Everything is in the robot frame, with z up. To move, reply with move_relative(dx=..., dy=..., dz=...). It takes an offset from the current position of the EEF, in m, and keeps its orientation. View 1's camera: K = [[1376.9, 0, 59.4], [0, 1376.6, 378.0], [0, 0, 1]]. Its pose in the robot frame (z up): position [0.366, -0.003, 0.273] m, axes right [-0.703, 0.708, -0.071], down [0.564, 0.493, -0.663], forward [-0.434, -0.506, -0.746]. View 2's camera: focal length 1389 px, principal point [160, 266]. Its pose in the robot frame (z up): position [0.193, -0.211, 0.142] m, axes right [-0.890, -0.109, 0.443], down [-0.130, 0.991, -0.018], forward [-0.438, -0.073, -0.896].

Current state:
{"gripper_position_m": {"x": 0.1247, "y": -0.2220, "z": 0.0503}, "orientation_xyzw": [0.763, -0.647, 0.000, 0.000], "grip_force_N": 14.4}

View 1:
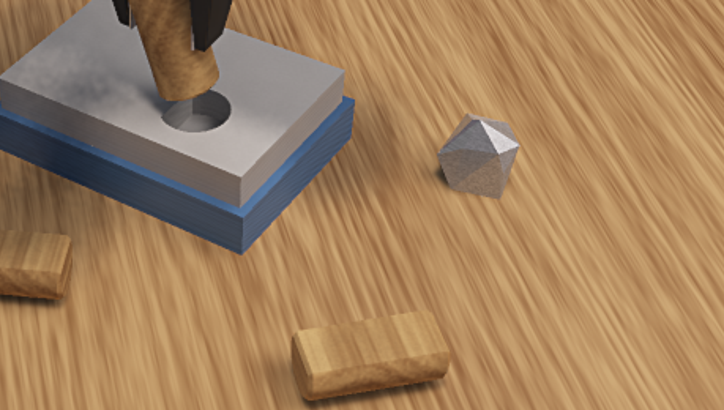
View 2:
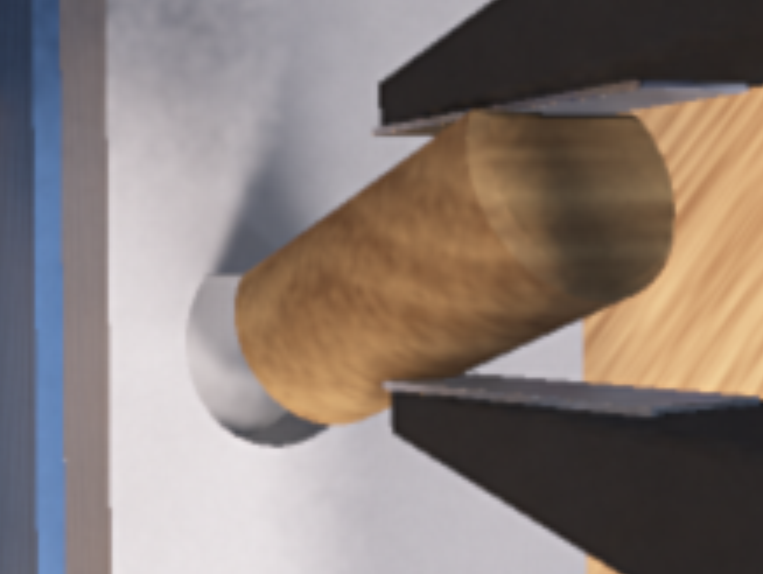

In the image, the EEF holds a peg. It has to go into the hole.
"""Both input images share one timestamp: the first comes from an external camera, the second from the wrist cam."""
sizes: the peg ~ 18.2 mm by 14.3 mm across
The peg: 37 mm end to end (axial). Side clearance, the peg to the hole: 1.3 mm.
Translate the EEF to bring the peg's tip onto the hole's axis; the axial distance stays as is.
move_relative(dx=-0.0014, dy=0.0010, dz=0.0000)
